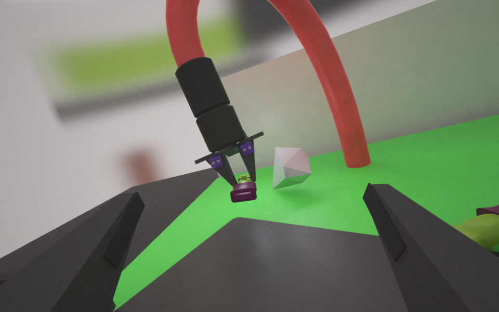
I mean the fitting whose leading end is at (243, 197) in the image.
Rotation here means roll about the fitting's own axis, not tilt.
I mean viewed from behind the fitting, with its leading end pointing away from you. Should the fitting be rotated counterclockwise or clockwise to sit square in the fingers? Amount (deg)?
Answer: 15° clockwise
